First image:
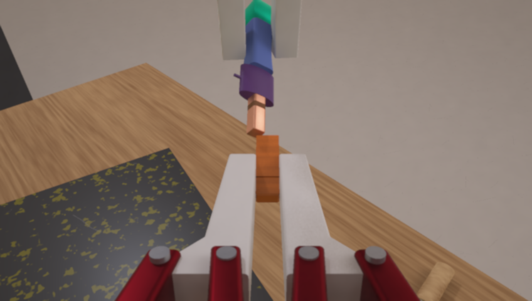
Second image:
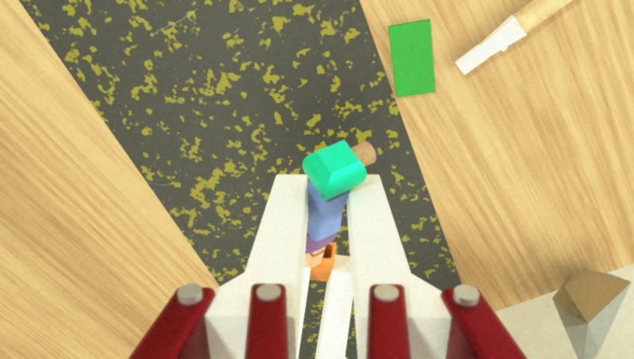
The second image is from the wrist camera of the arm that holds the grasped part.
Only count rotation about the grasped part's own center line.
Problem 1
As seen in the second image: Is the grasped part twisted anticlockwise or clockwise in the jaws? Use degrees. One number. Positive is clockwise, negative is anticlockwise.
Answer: -32
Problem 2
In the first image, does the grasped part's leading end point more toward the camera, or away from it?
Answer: toward
